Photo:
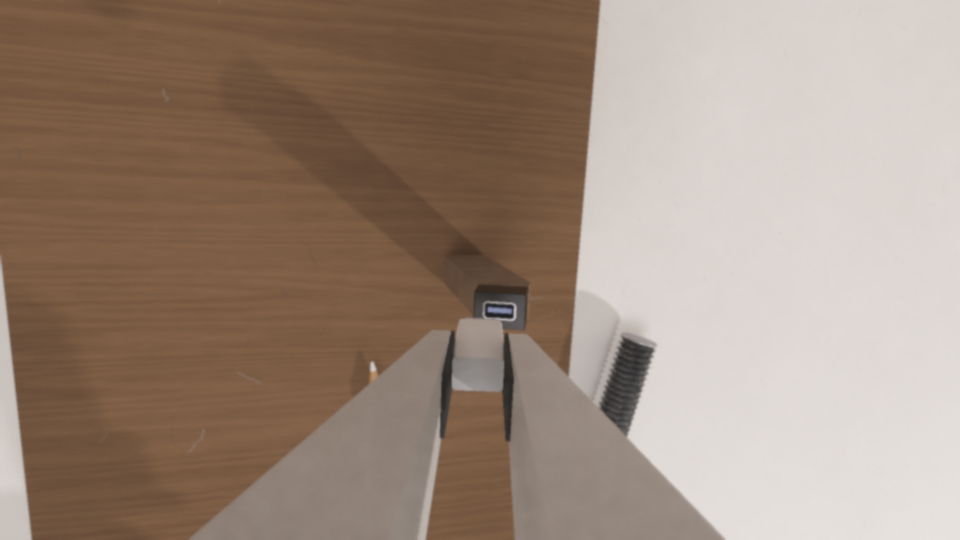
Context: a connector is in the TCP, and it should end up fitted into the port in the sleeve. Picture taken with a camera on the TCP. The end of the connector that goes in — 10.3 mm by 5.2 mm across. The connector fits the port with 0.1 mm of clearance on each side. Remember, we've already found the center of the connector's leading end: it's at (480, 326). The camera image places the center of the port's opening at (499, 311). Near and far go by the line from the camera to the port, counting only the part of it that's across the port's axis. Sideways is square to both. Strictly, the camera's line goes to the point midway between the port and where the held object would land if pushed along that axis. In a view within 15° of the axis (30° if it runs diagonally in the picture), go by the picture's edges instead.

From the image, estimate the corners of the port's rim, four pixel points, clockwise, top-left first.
(484, 302), (514, 304), (514, 319), (484, 317)
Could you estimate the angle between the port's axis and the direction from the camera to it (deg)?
16°
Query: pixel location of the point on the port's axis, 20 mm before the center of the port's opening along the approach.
(492, 327)
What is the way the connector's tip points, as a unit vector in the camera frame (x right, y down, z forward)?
[0.01, -0.17, 0.98]
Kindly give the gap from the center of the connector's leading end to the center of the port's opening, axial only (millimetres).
21.4 mm
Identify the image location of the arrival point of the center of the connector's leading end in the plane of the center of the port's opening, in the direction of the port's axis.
(488, 309)
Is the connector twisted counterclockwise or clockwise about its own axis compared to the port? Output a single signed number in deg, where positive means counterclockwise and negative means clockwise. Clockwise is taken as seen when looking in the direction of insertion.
-1
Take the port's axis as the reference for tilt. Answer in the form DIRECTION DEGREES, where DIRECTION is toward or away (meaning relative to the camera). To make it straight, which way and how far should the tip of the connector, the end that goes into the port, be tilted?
toward 3
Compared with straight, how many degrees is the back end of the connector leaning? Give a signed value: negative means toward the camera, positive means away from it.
-3°
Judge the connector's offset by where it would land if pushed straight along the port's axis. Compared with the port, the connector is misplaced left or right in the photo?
Left
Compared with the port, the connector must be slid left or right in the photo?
Right
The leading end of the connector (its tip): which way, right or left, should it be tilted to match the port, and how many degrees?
Right, 7°
